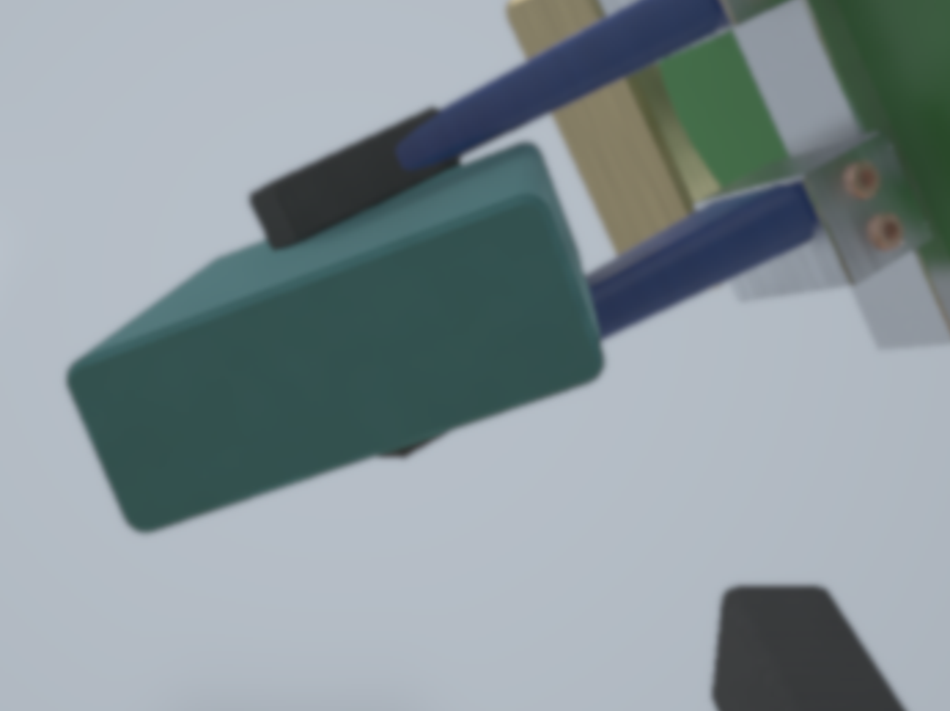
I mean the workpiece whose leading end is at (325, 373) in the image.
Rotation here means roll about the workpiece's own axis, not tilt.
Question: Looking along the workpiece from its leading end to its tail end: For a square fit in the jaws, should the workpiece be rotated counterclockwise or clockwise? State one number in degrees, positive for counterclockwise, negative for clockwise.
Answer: 4
